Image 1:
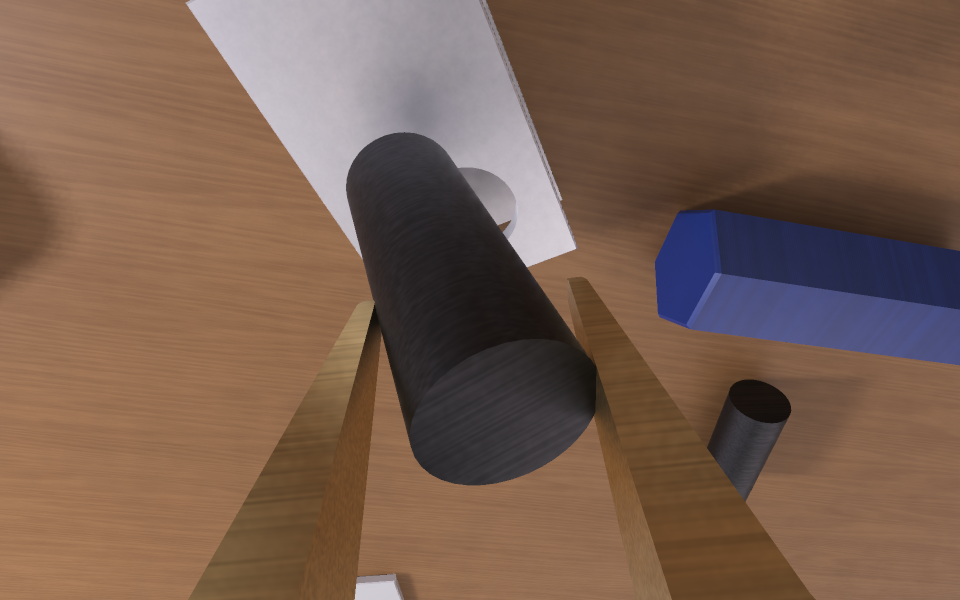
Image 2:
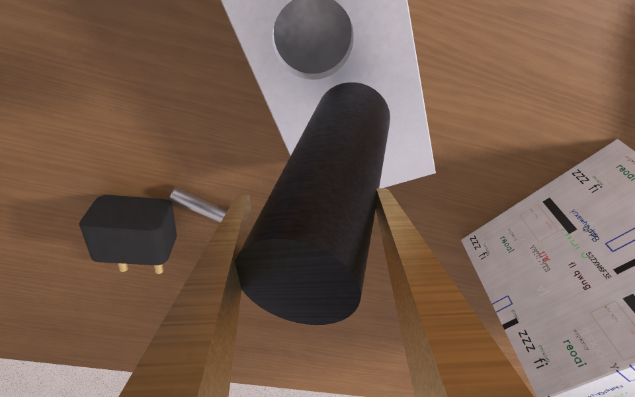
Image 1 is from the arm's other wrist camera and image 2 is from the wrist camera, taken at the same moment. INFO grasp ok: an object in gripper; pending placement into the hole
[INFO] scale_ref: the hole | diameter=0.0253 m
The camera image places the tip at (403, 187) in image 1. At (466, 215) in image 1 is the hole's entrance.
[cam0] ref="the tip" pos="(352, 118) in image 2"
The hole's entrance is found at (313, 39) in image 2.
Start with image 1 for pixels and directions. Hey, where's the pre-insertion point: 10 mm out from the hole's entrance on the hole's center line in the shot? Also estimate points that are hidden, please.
(467, 236)
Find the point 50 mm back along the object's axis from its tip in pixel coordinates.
(473, 340)
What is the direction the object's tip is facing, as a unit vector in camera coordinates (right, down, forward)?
[-0.29, -0.56, 0.78]
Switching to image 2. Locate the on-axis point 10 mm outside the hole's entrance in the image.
(314, 49)
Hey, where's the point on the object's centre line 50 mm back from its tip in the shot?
(314, 230)
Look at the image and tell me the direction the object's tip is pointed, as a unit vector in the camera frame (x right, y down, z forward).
[0.22, -0.61, 0.76]
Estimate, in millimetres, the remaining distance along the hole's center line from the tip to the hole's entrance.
18.4 mm
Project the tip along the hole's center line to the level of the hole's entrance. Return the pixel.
(346, 94)
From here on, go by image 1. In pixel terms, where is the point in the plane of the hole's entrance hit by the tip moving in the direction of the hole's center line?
(408, 150)
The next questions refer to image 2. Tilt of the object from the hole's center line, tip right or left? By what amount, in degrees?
Right, 15°
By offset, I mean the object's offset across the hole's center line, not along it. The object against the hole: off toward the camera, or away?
away
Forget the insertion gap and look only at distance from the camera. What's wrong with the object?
Too far from the camera.
